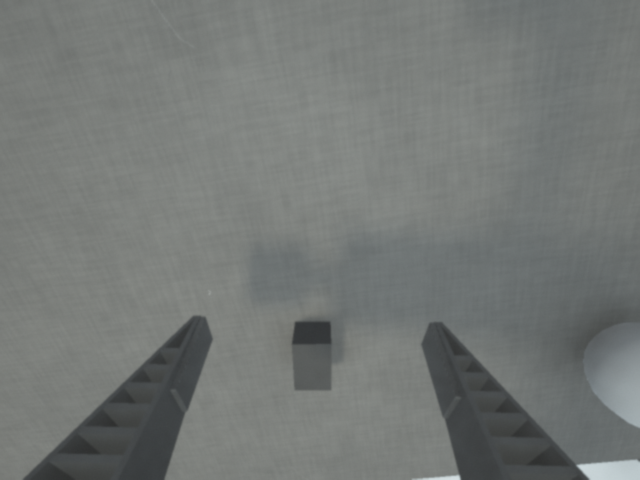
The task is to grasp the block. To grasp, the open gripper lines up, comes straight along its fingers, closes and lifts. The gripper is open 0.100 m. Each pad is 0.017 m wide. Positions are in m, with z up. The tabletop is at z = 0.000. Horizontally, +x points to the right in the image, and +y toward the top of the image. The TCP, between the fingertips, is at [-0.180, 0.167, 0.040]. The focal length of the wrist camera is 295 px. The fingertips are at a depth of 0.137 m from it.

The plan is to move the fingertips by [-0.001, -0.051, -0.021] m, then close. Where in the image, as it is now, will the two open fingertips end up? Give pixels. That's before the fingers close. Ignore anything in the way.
[231, 375] and [400, 379]

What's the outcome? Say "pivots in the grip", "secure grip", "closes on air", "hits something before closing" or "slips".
secure grip
